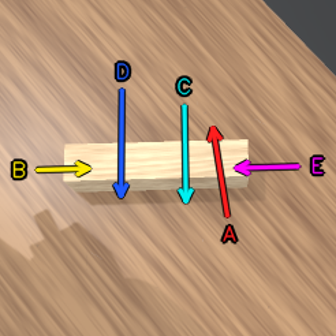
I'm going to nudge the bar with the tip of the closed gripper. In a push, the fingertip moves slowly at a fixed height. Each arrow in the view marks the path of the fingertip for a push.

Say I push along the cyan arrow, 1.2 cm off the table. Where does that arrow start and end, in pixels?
From (184, 106) to (186, 201)

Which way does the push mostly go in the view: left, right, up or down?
down

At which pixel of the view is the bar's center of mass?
(159, 166)

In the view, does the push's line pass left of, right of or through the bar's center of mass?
Right of it

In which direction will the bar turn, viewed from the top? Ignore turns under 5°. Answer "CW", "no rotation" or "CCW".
CW
